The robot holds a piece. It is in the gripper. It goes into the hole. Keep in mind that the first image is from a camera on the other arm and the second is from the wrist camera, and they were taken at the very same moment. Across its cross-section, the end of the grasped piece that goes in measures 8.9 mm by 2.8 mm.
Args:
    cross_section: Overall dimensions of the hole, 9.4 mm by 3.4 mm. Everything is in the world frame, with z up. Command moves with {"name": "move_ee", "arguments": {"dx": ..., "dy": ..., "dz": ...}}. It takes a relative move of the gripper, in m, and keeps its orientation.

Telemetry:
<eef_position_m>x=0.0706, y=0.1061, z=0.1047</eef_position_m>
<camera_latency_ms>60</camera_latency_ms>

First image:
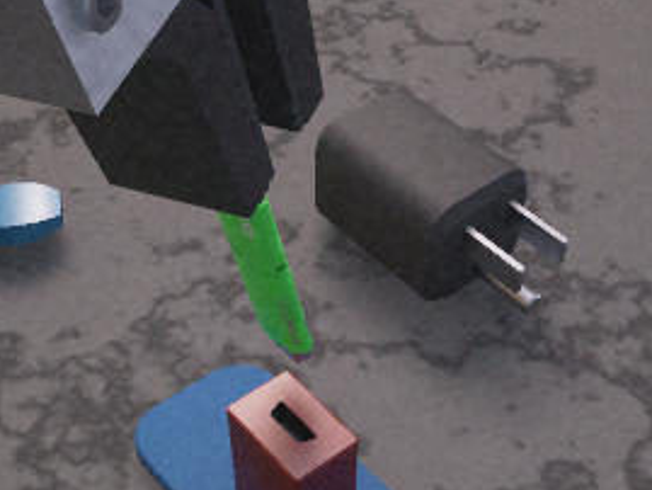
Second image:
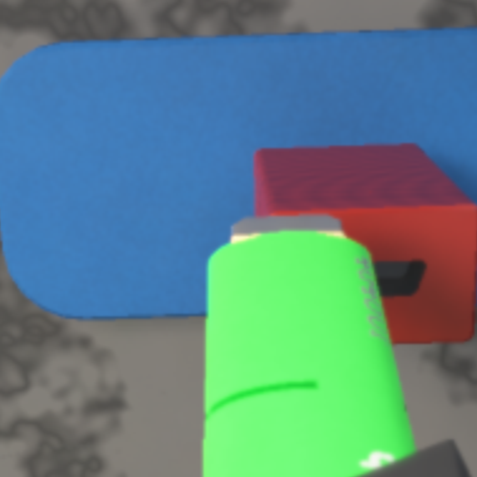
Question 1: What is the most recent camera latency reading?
60 ms
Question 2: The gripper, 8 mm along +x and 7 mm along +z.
{"name": "move_ee", "arguments": {"dx": 0.0080, "dy": 0.0000, "dz": 0.0070}}
